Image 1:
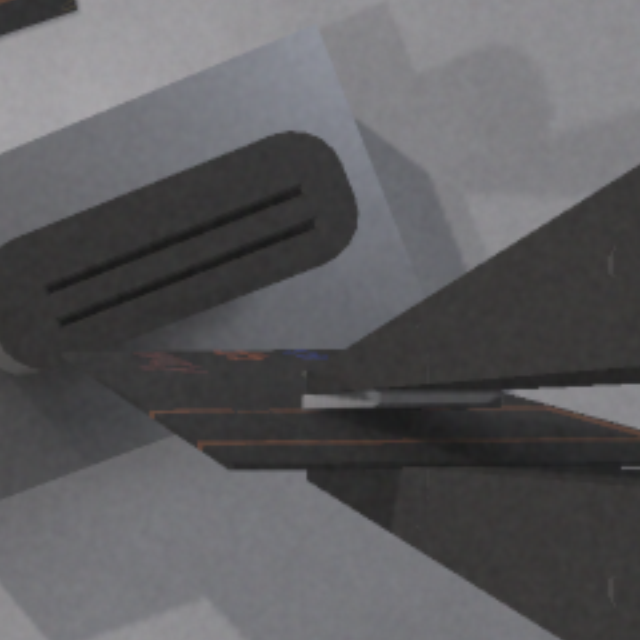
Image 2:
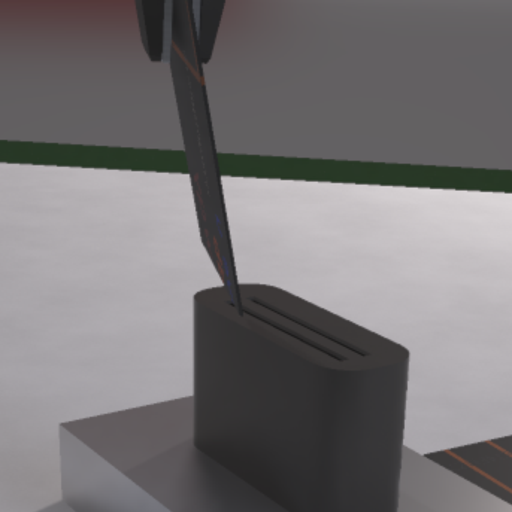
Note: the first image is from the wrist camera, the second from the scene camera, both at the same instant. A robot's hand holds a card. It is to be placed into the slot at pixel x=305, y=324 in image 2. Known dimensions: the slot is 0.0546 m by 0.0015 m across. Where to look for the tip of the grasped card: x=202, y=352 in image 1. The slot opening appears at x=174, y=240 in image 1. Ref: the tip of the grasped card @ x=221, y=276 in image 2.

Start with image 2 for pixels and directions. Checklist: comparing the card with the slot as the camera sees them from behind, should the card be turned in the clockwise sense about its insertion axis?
No

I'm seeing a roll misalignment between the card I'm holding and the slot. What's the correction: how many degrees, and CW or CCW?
21° CCW

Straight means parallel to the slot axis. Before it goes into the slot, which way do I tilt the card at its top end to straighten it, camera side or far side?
Far side

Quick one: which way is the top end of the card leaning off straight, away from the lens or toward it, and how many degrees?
Toward the lens, 7°

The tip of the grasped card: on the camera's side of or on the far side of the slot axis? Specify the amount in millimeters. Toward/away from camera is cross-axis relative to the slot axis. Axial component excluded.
camera's side, 7 mm

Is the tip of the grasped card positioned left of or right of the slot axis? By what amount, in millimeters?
left, 23 mm

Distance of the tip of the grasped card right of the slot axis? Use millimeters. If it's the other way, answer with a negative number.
-23

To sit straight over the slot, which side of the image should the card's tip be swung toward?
Left

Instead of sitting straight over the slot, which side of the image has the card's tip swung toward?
Right
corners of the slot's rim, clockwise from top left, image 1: x=51, y=285, x=297, y=188, x=300, y=195, x=53, y=292
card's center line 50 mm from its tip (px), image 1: x=326, y=401
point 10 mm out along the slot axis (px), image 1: x=186, y=232
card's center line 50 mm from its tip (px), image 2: x=188, y=87
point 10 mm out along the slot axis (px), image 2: x=306, y=289
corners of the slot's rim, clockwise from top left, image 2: x=250, y=298, x=254, y=298, x=366, y=353, x=361, y=354
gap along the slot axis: 15 mm
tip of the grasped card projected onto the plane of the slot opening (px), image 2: x=220, y=330
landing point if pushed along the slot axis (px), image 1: x=182, y=356

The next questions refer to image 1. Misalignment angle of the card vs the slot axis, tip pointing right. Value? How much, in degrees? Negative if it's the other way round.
-5

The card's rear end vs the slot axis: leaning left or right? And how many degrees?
right, 5°

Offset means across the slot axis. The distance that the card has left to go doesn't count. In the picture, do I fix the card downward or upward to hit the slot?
Fix it upward in the picture.
